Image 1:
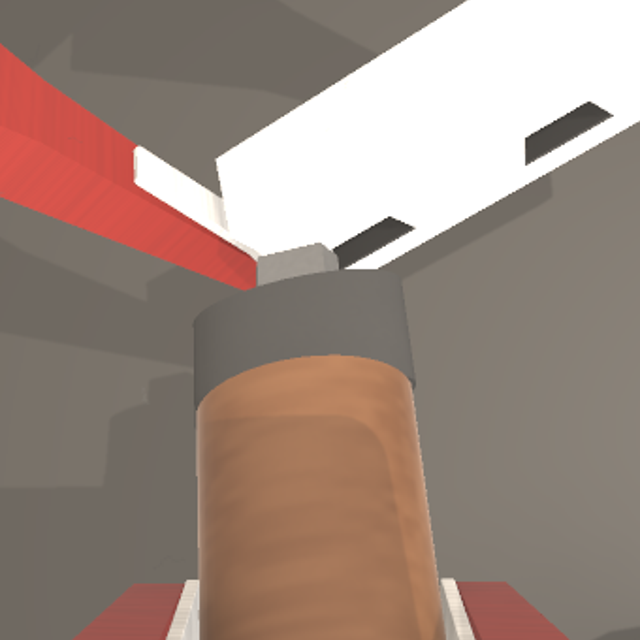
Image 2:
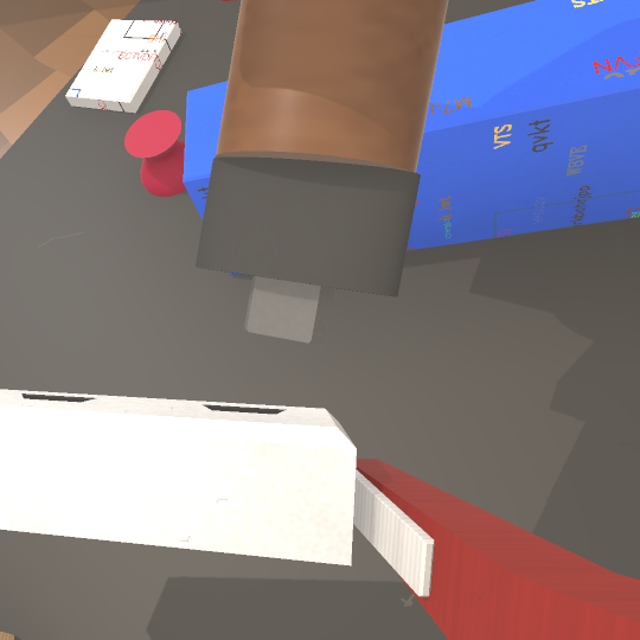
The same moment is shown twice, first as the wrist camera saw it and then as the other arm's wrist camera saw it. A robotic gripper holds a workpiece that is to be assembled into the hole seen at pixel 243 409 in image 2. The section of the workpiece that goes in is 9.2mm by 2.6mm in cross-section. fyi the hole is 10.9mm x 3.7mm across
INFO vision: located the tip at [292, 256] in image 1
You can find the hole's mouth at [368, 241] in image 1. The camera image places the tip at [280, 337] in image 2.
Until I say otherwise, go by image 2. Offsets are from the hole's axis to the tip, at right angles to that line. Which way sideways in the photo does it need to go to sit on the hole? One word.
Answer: left

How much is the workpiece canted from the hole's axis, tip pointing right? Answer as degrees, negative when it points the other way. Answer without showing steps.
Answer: -7

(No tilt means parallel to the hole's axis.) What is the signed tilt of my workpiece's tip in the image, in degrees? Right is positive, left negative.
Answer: -7°

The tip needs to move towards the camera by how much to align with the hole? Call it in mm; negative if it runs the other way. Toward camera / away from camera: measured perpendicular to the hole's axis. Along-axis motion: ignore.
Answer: -14.7

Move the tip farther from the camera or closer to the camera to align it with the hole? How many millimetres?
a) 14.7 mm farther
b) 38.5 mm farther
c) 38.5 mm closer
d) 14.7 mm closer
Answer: a

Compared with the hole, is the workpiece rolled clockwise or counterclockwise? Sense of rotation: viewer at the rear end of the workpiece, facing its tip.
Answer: clockwise
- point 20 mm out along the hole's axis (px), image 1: [405, 369]
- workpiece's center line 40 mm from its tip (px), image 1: [319, 607]
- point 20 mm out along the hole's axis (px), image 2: [249, 260]
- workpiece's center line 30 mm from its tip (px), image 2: [328, 65]
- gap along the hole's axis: 11.1 mm
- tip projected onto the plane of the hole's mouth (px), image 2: [276, 434]
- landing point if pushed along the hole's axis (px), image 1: [276, 186]
